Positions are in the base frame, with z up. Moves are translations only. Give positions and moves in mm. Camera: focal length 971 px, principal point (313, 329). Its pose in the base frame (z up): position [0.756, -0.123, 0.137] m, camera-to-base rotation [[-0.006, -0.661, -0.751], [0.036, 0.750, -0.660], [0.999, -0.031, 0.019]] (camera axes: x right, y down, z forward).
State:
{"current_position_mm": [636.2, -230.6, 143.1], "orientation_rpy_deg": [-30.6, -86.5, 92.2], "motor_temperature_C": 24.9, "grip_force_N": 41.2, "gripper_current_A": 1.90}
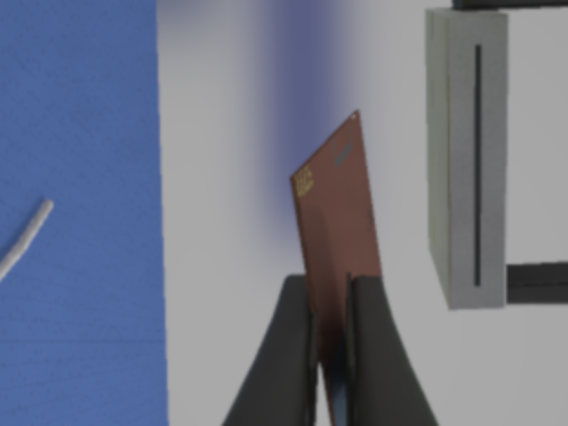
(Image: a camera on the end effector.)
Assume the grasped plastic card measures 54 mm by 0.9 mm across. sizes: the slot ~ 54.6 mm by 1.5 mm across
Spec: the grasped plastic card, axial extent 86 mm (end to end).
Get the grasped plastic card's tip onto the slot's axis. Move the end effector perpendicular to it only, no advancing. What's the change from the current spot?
[11.7, -4.9, 23.2]
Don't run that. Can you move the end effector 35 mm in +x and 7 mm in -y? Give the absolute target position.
[671.2, -237.6, 143.1]
